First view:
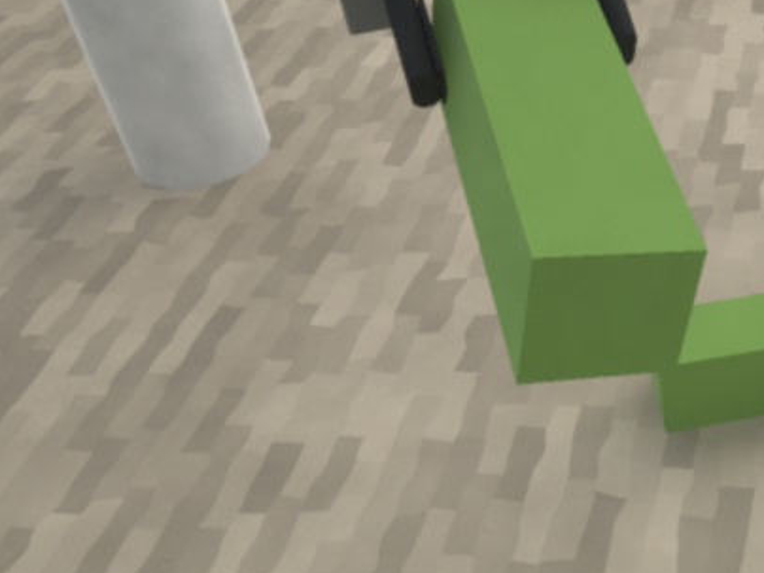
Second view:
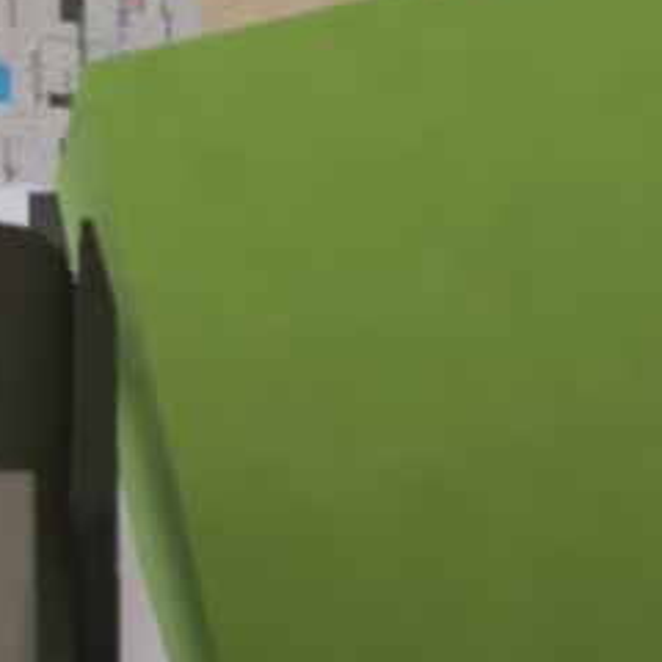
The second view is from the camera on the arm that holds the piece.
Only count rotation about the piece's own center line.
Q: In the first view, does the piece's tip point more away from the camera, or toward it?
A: toward

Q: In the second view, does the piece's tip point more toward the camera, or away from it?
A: away

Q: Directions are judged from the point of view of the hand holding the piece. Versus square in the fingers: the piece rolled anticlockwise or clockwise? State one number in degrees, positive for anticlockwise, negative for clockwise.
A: 13

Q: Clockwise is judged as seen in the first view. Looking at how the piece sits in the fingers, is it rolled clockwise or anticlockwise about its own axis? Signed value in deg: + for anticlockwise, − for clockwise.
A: -13
